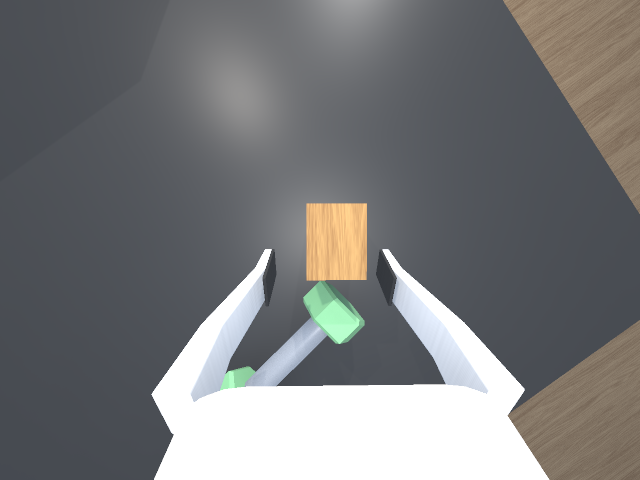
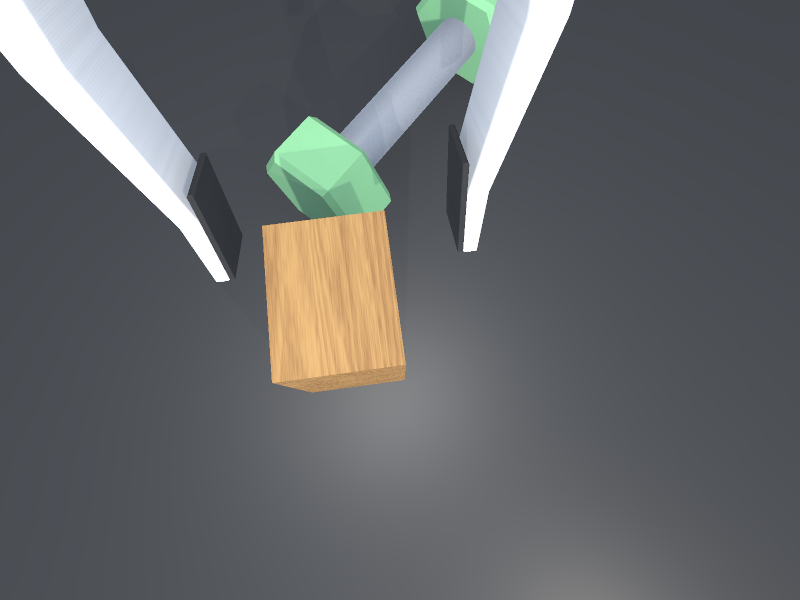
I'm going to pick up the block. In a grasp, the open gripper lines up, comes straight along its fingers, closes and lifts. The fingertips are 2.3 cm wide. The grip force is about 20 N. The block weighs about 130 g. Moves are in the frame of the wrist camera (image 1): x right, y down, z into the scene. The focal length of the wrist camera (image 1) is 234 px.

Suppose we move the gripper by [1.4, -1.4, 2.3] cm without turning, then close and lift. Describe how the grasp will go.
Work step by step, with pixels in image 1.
Open fingertips: [297, 243] and [387, 243]
Their height above the table: 6.1 cm
Way in: clear.
The fingers overlap it by 2.0 cm from their tips.
Width at the pads: 4.8 cm
Once gripped, the pads press on it head-on.
Weight: about 130 g
Center of mass: [333, 240]
The pads can hold that.
Answer: It's held firmly, and lifts cleanly.
